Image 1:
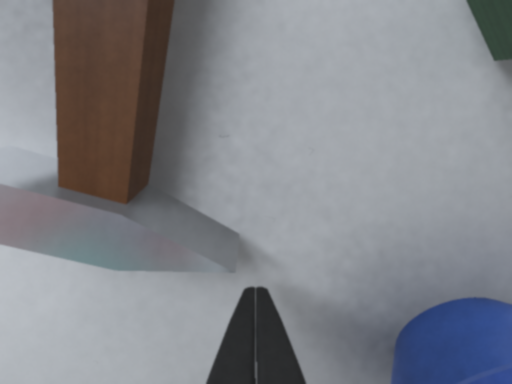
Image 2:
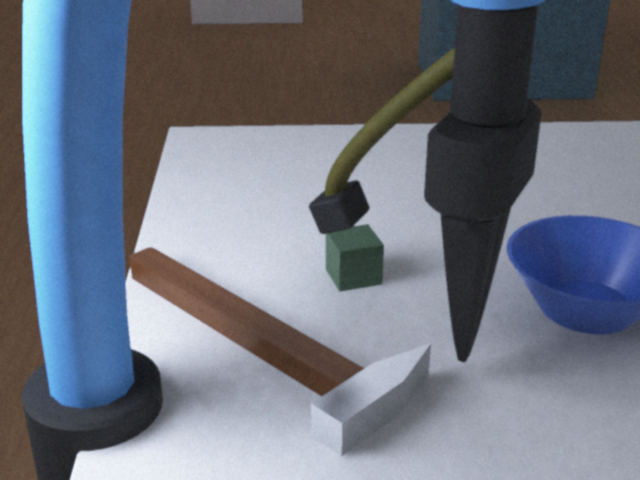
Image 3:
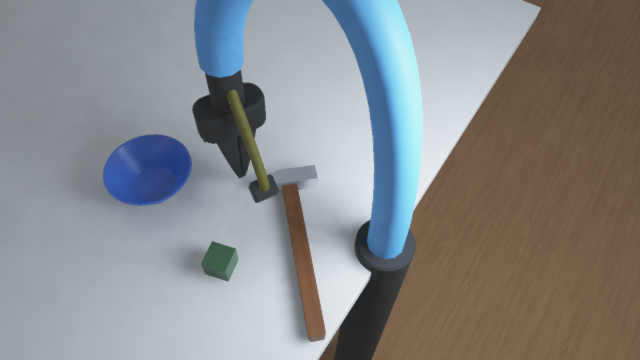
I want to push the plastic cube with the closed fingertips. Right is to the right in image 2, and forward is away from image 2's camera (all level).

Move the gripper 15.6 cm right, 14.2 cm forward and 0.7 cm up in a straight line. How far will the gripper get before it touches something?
About 6.1 cm
